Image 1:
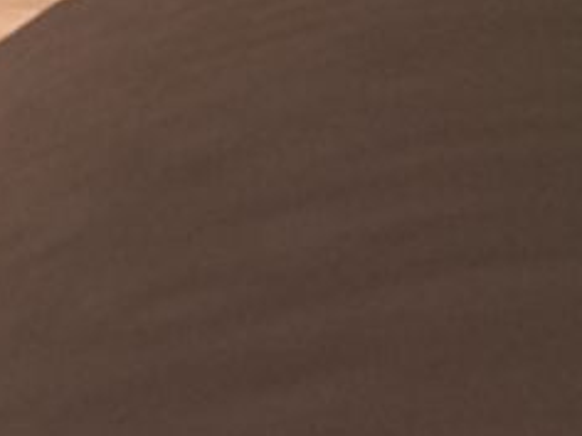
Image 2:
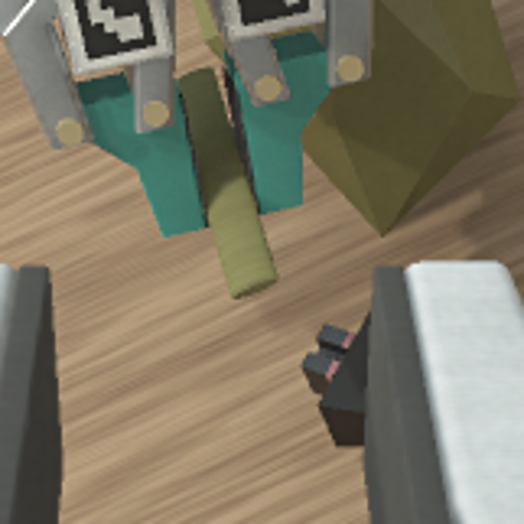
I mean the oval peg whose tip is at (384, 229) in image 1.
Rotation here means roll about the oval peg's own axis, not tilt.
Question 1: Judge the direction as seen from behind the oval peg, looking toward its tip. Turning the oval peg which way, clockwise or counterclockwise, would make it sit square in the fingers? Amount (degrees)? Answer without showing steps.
17.2° counterclockwise

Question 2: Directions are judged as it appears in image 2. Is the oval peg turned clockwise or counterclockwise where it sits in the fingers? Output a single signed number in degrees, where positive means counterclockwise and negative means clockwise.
17.2

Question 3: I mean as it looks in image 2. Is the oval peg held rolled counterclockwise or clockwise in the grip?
Counterclockwise

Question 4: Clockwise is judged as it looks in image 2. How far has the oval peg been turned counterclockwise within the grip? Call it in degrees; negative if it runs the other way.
17.2
